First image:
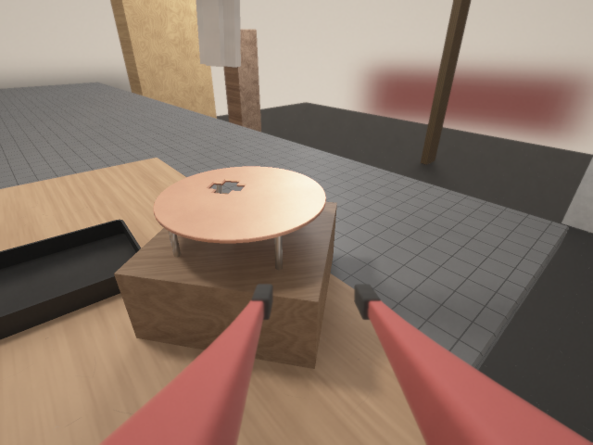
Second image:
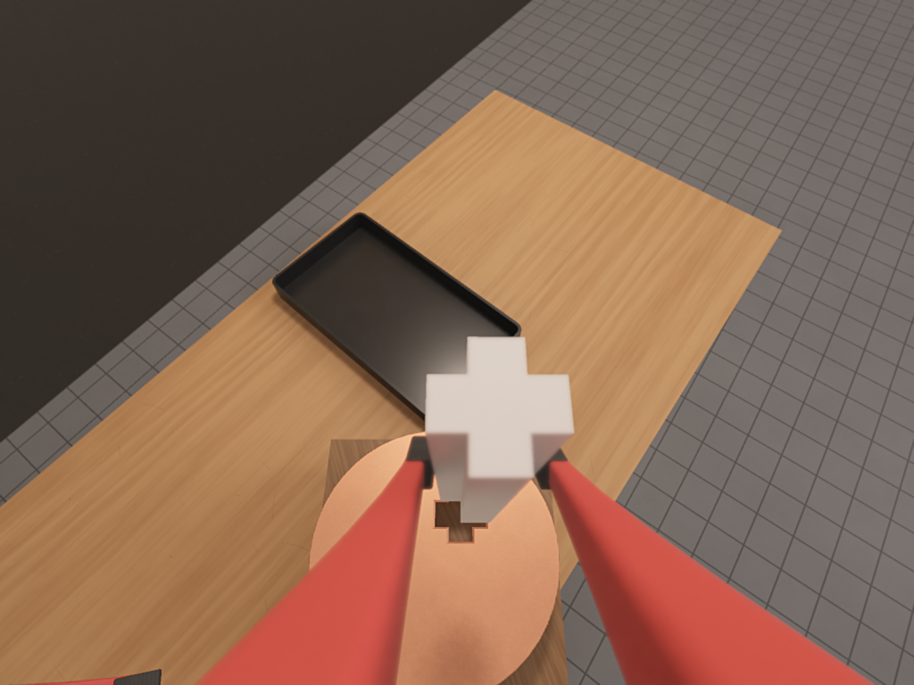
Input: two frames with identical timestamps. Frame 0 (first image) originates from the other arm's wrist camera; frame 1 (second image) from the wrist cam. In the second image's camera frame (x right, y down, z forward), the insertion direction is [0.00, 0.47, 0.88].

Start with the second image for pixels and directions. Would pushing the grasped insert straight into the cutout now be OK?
Not yet. Tilt the grasped insert's tail end 4° up in the image, pivoting on its tip. Move the grasped insert 4.5 mm left and 3.6 mm up in the image. Then push it straight in.
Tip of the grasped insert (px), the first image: (220, 65)
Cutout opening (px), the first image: (226, 186)
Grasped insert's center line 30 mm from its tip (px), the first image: (218, 11)
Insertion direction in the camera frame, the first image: [0.00, 0.87, 0.49]
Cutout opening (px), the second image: (460, 514)
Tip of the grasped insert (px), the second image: (474, 486)
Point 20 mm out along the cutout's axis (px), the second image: (460, 507)
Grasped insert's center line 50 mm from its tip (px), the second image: (482, 459)
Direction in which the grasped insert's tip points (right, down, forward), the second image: [-0.01, 0.41, 0.91]
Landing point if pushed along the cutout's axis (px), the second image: (469, 521)
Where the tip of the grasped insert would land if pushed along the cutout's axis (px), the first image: (232, 184)

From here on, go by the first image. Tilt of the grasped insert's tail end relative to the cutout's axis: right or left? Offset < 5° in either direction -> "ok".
ok

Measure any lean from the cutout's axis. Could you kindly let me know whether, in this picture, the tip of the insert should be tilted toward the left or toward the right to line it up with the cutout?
The tip should be tilted toward the right.

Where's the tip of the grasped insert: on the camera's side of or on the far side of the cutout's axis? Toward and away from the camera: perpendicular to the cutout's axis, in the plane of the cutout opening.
Far side

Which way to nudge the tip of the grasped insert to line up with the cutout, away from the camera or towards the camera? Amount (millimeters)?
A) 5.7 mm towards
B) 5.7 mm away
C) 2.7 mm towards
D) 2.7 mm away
C
